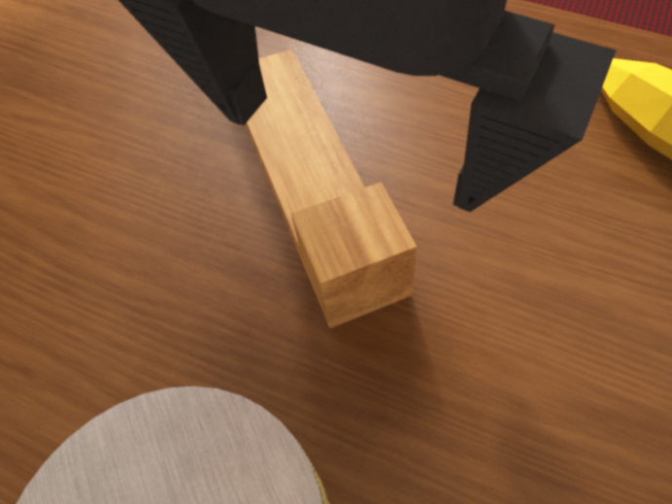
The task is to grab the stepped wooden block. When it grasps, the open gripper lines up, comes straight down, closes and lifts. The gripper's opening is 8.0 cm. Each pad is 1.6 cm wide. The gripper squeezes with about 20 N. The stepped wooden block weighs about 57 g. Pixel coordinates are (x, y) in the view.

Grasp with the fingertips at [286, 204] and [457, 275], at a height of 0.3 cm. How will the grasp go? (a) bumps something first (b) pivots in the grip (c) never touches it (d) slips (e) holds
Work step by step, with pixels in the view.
Way in: a finger hits the stepped wooden block at [277, 195].
Answer: a
